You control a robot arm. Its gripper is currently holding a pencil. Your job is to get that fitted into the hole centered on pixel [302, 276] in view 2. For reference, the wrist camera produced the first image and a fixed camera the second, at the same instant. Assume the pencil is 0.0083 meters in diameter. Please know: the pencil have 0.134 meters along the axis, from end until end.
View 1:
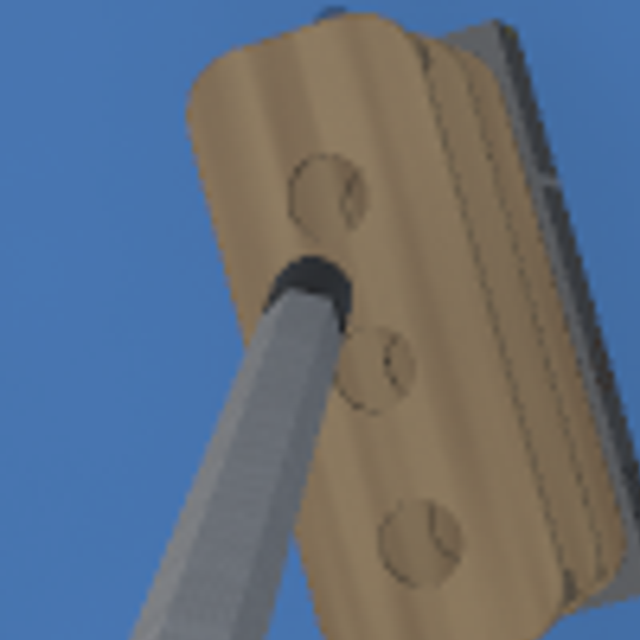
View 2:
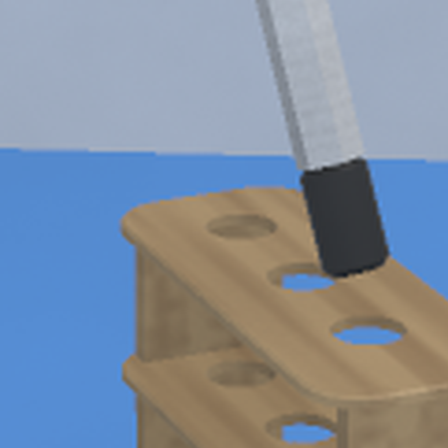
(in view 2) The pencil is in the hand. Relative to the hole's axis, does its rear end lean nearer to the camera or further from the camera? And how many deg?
13° further

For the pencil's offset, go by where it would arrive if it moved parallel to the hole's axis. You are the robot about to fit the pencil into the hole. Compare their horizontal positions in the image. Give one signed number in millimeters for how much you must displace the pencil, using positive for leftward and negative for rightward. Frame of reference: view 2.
+7 mm

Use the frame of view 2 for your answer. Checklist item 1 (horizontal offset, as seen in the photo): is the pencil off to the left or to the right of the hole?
Right

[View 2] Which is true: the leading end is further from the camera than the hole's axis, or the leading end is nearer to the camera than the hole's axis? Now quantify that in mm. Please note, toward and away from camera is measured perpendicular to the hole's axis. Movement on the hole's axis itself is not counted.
7 mm nearer

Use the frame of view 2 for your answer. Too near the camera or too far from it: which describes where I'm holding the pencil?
Too near the camera.
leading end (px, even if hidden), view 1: (313, 293)
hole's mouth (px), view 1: (373, 368)
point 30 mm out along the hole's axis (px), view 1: (281, 382)
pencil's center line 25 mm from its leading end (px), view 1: (289, 364)
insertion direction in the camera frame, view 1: [0.22, 0.04, 0.97]
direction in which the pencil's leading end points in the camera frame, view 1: [0.00, -0.21, 0.98]
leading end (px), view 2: (357, 270)
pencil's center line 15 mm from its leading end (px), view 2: (328, 149)
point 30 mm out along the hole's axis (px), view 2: (305, 40)
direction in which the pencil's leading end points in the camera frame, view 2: [0.25, 0.96, 0.15]
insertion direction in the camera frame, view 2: [0.03, 0.92, 0.39]
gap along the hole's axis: 4 mm
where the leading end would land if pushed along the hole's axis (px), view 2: (357, 298)
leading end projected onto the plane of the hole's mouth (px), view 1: (323, 292)

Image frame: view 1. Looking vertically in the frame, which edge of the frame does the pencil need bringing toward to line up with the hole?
The bottom edge

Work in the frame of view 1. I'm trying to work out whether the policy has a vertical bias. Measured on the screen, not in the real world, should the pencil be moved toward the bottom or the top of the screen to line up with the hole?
Bottom

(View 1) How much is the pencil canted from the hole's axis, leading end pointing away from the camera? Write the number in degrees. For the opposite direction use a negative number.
11

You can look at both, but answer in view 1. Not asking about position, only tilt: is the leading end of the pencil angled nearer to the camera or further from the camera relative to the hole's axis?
further
